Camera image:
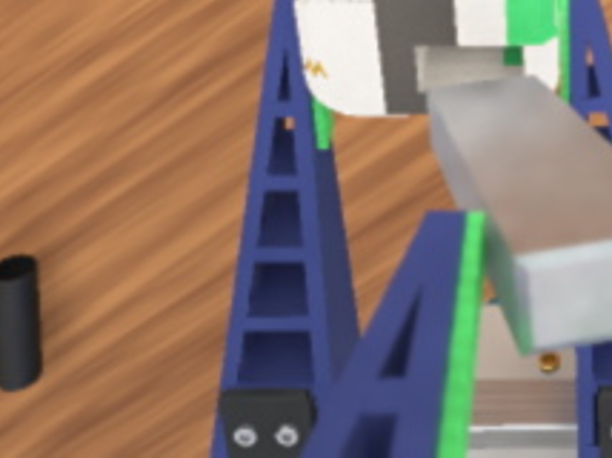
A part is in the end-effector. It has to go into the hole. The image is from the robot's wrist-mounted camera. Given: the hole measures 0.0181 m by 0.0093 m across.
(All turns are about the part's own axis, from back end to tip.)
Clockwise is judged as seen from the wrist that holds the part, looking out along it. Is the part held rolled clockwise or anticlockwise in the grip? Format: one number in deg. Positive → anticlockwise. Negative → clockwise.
4
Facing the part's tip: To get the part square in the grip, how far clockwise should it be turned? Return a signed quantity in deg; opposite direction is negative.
-4
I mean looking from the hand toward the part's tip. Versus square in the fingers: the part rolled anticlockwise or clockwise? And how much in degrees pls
anticlockwise, 4°
